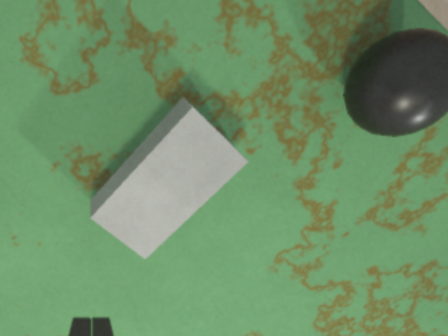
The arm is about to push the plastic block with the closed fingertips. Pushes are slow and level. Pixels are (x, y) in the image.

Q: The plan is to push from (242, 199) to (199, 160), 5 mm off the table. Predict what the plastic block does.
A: It slides, and turns counterclockwise by about 20° (seen from above).
